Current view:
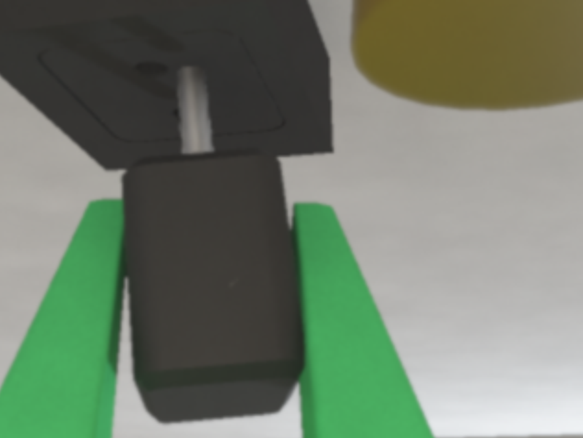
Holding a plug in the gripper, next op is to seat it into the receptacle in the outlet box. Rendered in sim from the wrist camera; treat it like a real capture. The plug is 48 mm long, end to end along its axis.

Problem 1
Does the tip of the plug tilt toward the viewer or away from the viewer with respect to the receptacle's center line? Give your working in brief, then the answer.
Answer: If it were straight, the plug would be seen about 66° from end-on
It's seen about 64° from end-on
Its rear end leans 66 - 64 = 2° toward the viewer, so its tip points away from the viewer
Answer: away
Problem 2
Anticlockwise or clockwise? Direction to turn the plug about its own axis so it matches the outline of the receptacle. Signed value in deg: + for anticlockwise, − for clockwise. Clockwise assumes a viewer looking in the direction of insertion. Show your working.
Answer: Across its tip, its midline runs from [178, 97] to [203, 95]
Matched to the receptacle, that would run from [179, 99] to [203, 94]
So it's rolled about 16° clockwise
Answer: 16
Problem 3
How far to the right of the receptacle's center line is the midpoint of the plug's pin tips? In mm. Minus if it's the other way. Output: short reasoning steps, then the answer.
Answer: Tip at [191, 96], receptacle at [169, 93]
Gap along the axis ≈ 2.4 mm
Pushed straight in, it lands at [191, 83]
Its miss has a component of 21.8 px to the right
Scale that way ≈ 5.99 px/mm
Offset = 21.8 / 5.99 = 3.6 mm
Answer: 3.6
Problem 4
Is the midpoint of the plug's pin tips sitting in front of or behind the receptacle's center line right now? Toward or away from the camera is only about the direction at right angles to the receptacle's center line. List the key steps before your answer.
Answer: Tip at [191, 96], receptacle at [169, 93]
Gap along the axis ≈ 2.4 mm
Pushed straight in, it lands at [191, 83]
Its miss has a component of 10.3 px toward the viewer
Scale that way ≈ 2.48 px/mm
Offset = 10.3 / 2.48 = 4.2 mm
Answer: in front
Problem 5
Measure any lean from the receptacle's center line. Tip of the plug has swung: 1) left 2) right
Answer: 1
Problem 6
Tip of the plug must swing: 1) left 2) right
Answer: 2
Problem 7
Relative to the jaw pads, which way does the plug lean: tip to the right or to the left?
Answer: left
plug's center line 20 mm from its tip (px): [202, 212]
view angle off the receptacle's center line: 66°
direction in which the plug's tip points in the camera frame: [-0.08, -0.90, 0.43]
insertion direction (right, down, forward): [0.03, -0.91, 0.40]
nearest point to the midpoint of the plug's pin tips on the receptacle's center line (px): [169, 106]
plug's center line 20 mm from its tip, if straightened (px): [188, 214]
